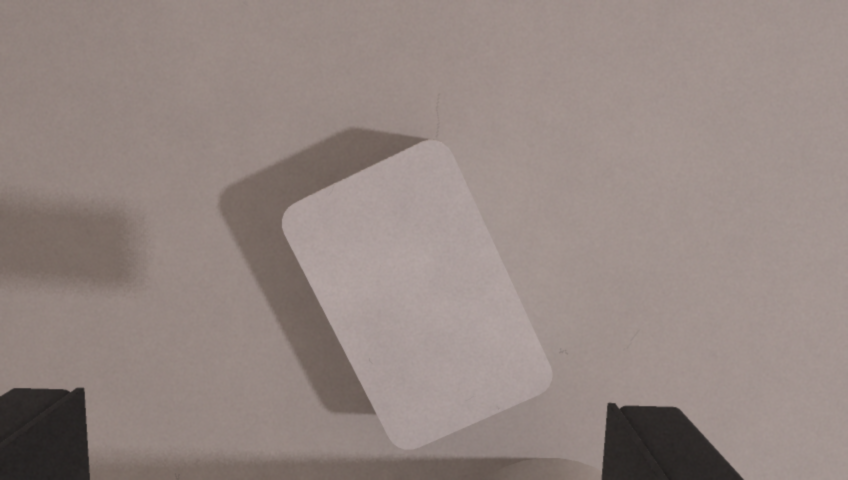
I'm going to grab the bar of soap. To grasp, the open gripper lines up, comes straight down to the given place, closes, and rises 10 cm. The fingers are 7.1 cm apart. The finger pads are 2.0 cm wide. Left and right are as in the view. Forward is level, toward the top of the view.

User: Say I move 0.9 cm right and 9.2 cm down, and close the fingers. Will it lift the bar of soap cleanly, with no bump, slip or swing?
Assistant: Yes.
